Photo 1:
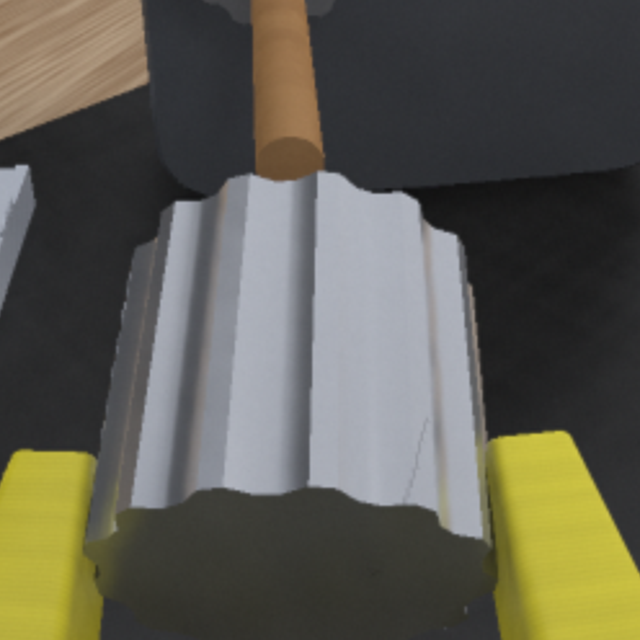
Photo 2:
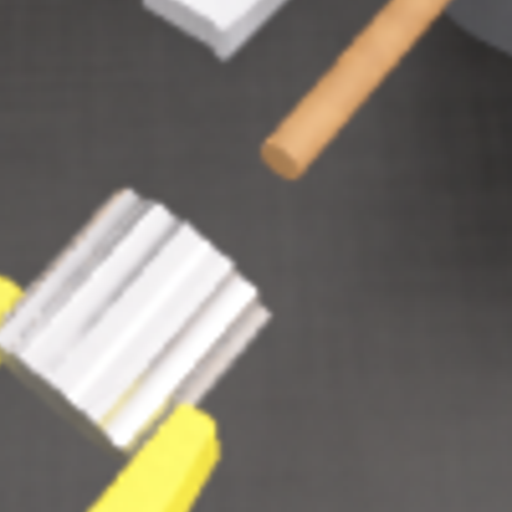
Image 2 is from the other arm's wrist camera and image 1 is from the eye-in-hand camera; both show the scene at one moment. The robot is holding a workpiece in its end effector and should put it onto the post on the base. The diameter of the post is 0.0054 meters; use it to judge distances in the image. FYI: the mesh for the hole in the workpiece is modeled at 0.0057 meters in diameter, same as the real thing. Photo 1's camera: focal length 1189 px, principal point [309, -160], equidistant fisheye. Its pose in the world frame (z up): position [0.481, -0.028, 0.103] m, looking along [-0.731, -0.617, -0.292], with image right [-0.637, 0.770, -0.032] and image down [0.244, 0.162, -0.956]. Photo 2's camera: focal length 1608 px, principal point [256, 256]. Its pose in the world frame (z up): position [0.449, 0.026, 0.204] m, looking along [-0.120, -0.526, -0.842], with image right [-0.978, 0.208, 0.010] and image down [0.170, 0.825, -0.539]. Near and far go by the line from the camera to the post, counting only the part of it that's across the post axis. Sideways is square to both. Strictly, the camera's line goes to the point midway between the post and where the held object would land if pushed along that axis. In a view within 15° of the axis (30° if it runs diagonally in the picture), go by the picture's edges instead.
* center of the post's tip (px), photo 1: [290, 165]
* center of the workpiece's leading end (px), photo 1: [301, 289]
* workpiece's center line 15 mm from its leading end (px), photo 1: [293, 483]
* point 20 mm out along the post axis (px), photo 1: [302, 329]
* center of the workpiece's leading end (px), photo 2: [191, 258]
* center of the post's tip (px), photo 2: [280, 161]
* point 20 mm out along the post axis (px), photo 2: [177, 279]
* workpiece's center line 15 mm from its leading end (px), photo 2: [103, 359]
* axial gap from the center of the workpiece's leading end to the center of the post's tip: 17.4 mm
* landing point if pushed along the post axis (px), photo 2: [281, 155]
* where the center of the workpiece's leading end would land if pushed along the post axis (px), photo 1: [290, 152]
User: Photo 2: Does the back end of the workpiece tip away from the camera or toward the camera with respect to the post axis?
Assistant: away
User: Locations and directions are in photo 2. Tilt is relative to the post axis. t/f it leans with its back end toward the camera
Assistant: false
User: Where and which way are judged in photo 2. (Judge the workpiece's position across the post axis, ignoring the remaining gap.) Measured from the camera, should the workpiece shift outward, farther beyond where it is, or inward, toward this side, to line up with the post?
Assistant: Outward
